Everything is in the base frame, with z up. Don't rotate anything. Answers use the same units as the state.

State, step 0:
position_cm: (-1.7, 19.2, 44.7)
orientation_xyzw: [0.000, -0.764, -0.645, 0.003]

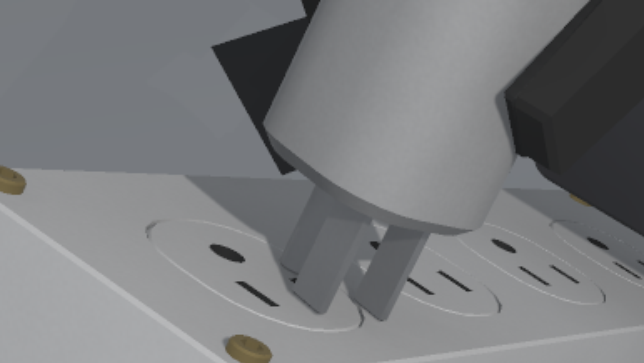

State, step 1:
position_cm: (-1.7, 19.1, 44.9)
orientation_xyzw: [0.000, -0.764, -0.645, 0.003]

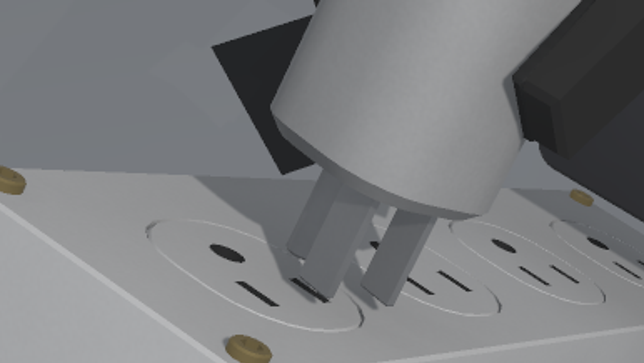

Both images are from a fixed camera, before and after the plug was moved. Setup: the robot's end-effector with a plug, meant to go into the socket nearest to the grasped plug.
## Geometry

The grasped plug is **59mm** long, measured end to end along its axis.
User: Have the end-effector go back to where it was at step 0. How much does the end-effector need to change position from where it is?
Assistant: (0.0, 0.1, -0.2)
